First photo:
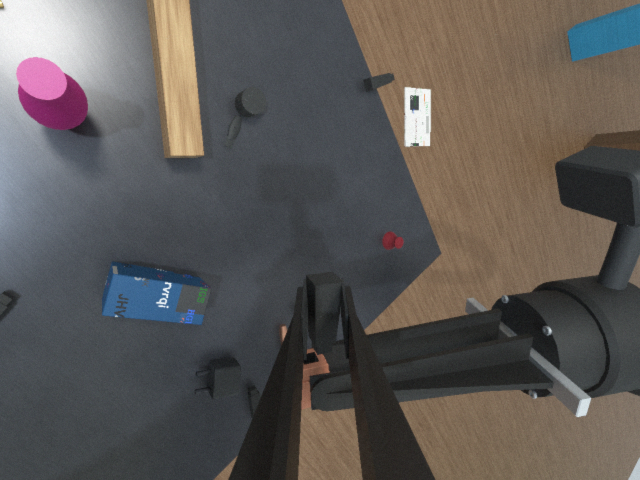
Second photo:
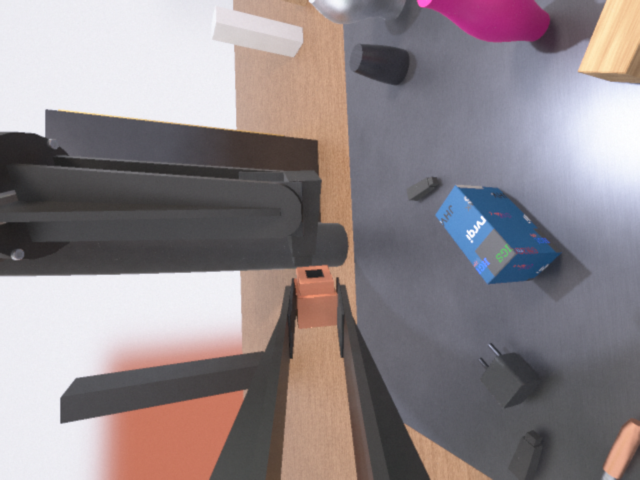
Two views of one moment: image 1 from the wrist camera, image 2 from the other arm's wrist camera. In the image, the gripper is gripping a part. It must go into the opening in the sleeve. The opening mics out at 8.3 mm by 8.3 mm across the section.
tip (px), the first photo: (321, 349)
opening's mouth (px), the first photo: (309, 358)
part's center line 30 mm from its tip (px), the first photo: (323, 296)
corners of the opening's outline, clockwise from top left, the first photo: (300, 354), (314, 351), (319, 361), (304, 364)
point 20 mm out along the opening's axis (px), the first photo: (308, 325)
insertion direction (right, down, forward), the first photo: [0.01, 0.94, 0.34]
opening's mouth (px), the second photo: (314, 273)
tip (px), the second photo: (301, 261)
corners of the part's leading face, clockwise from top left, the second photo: (291, 258), (308, 256), (312, 265), (294, 266)
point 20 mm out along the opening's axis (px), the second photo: (314, 234)
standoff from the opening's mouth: 9.2 mm
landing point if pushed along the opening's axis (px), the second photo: (302, 279)
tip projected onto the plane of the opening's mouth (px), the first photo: (321, 364)
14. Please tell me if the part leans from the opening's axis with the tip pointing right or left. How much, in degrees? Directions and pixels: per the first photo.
left, 3°
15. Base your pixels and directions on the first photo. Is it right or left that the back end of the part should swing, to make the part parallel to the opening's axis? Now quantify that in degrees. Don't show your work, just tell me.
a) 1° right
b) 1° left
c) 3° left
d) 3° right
c
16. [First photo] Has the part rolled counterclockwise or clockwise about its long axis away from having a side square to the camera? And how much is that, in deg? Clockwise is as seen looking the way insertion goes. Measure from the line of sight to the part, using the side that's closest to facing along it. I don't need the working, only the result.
counterclockwise, 24°
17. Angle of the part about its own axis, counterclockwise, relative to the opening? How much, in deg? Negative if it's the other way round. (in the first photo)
4
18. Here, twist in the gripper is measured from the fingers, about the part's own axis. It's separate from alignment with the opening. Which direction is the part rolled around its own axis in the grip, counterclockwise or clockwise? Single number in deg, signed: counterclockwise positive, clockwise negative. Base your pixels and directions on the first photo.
22
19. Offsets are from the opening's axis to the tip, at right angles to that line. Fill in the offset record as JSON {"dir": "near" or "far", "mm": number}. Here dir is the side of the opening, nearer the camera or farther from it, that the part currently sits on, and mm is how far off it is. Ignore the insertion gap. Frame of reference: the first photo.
{"dir": "near", "mm": 4.8}
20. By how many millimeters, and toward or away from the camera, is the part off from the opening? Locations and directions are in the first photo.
4.8 mm toward the camera.
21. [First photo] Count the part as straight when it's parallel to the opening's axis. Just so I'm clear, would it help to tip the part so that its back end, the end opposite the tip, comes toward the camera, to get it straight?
Yes
